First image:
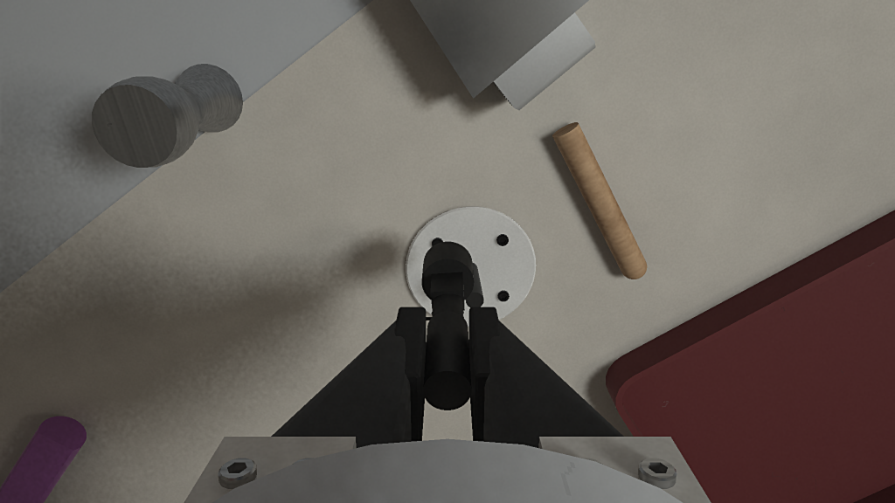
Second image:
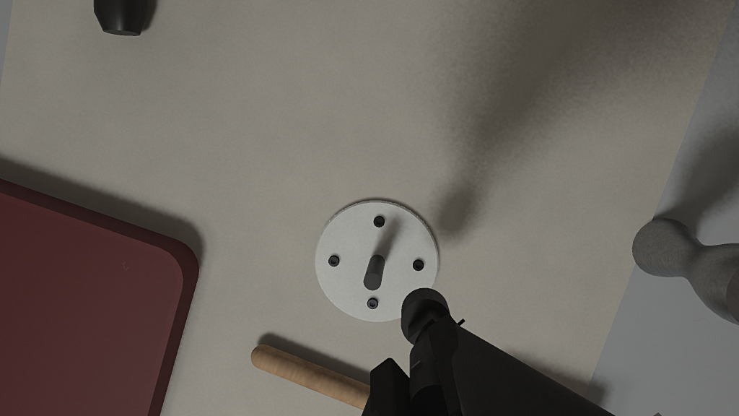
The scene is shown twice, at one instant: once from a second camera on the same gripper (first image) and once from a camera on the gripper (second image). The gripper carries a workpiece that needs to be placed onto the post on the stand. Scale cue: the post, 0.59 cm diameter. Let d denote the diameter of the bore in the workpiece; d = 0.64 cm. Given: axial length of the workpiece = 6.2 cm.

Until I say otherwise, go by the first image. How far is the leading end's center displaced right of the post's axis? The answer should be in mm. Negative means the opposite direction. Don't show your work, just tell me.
-6.9

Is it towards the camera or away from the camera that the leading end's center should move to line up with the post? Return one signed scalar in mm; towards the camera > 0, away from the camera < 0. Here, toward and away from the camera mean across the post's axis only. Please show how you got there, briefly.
The first image: leading end at [447, 263], post at [474, 300]
The second image: leading end at [424, 310], post at [372, 281]
Let g be the gap along the axis, d the offset away from the first image's camera, and s the offset to the right in the first image
s ≈ -6.9 mm
In the first image it looks -12.4 mm out along the axis: 0.45 g + 0.89 d + 0.04 s = -12.4
In the second image it looks 4.6 mm out along the axis: 0.3 g - 0.48 d + 0.82 s = 4.6
Solving: g = 6.9 mm, d = -17.1 mm
So: -17.1

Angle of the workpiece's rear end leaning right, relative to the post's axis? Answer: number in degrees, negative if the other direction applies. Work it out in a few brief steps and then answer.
Leading end at [447, 263]
50 mm back along its center line: [447, 357]
If it were straight, that would be at [455, 349]
The difference has a component of 8.7 px left
At about 4.42 px/mm, that's 8.7 / 4.42 = 2.0 mm
Its rear end leans asin(2.0 / 50) = 2° that way, so its leading end points right
So: -2

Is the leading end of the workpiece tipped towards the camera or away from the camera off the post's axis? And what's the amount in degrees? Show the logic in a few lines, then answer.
Leading end at [447, 263]
50 mm back along its center line: [447, 357]
If it were straight, that would be at [455, 349]
The difference has a component of 6.6 px away from the camera
At about 3.83 px/mm, that's 6.6 / 3.83 = 1.7 mm
Its rear end leans asin(1.7 / 50) = 2° that way, so its leading end points towards the camera
So: 2 deg towards
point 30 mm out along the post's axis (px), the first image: [482, 348]
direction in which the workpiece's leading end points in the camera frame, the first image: [0.00, -0.41, 0.91]
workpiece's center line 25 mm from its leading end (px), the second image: [428, 339]
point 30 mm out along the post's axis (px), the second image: [364, 314]
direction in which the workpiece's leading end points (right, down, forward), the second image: [0.08, -0.10, 0.99]
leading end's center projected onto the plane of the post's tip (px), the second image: [424, 303]
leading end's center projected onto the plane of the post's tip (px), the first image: [447, 254]
